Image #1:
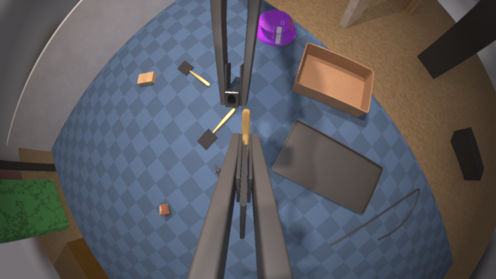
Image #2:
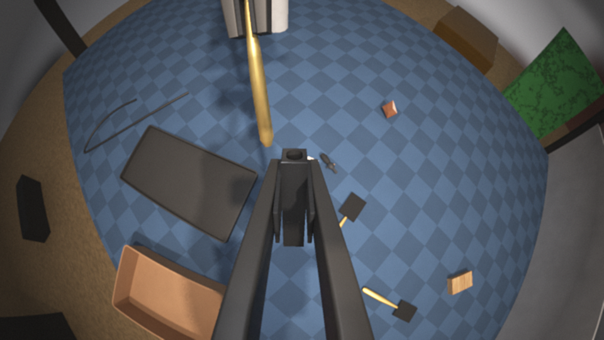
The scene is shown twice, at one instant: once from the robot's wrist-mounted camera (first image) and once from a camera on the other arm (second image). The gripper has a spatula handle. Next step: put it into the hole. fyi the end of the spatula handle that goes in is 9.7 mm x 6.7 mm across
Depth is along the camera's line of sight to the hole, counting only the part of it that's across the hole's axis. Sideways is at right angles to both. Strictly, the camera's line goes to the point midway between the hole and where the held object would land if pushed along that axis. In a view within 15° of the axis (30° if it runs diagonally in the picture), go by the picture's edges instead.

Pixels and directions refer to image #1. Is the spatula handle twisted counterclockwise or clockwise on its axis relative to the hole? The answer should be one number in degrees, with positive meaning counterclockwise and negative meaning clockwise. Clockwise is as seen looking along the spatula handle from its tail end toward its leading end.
0

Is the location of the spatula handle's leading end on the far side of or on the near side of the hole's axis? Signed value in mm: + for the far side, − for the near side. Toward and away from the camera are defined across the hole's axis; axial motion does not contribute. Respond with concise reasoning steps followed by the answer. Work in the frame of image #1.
Image #1: leading end at (246,112), hole at (231,100)
Image #2: leading end at (268,144), hole at (294,154)
Let g be the gap along the axis, d the offset away from image #1's camera, and s the offset to the right in image #1
s ≈ 16.6 mm
In image #1 it looks 3.5 mm out along the axis: 0.41 g + 0.91 d - 0.11 s = 3.5
In image #2 it looks 5.2 mm out along the axis: 0.89 g + 0.42 d + 0.15 s = 5.2
Solving: g = 0.4 mm, d = 5.7 mm
Answer: 5.7

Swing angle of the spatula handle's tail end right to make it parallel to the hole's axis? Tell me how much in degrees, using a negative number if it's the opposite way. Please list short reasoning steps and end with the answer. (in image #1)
Leading end at (246,112)
50 mm back along its center line: (245,142)
If it were straight, that would be at (237,142)
The difference has a component of 7.0 px right
At about 1.44 px/mm, that's 7.0 / 1.44 = 4.9 mm
Its tail end leans asin(4.9 / 50) = 6° that way, so its leading end points left
Answer: -6

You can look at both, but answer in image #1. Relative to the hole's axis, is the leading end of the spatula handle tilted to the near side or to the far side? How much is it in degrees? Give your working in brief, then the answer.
If it were straight, the spatula handle would be seen about 26° from end-on
It's seen about 24° from end-on
Its tail end leans 26 - 24 = 2° to the near side, so its leading end points to the far side
Answer: far side, 2°
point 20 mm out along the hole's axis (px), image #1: (226,109)
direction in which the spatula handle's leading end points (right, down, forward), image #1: [0.03, -0.54, 0.84]
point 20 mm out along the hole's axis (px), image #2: (294,114)
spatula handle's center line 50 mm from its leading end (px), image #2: (253,46)
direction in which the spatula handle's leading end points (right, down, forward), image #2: [0.09, 0.86, 0.50]
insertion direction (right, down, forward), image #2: [-0.01, 0.87, 0.50]
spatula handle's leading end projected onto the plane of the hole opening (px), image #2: (268,145)
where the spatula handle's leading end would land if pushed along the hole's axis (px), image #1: (246,111)

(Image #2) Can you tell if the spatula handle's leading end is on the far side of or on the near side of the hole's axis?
far side
